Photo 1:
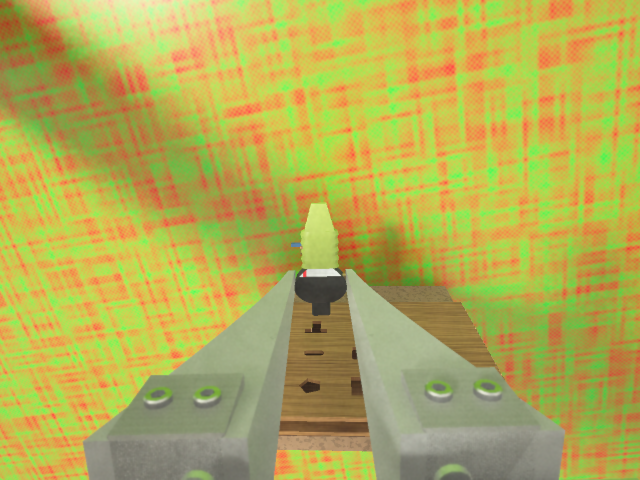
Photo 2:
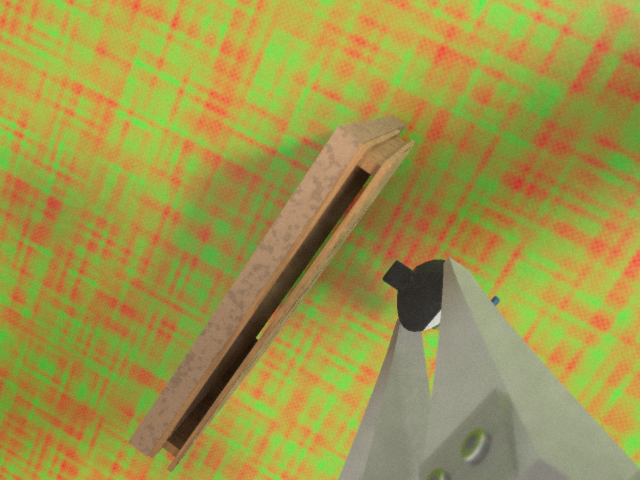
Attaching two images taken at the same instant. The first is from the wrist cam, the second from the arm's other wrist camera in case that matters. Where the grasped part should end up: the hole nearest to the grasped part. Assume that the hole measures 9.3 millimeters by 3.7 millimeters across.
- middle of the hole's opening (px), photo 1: [313, 352]
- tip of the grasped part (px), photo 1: [321, 314]
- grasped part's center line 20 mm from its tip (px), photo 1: [320, 271]
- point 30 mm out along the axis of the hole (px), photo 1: [311, 293]
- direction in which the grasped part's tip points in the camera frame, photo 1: [0.02, 0.97, 0.22]
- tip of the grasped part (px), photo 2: [389, 269]
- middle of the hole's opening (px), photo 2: [348, 230]
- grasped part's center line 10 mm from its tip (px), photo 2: [415, 287]
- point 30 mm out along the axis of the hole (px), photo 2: [429, 288]
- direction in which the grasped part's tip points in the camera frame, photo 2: [-0.83, -0.55, -0.07]
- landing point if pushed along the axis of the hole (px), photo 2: [344, 237]
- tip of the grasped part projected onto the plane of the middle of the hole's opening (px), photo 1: [322, 347]
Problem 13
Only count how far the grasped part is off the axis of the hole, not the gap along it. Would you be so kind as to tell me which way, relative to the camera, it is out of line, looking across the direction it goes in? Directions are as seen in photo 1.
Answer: Away from the camera
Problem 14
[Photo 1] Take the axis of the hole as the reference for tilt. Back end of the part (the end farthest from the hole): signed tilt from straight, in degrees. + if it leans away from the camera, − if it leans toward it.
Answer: 7°
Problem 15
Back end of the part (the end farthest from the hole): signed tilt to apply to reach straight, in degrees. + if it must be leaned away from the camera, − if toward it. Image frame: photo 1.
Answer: -7°
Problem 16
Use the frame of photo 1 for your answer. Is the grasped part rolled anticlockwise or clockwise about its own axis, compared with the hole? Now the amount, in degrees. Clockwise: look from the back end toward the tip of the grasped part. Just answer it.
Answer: 3° anticlockwise
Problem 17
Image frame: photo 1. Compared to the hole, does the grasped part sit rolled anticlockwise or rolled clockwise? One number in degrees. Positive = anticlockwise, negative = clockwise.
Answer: 3
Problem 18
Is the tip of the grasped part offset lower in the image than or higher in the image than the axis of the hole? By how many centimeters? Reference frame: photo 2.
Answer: 0.24 cm lower
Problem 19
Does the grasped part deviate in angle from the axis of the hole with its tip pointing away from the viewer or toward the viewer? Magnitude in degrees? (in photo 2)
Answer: 7° toward
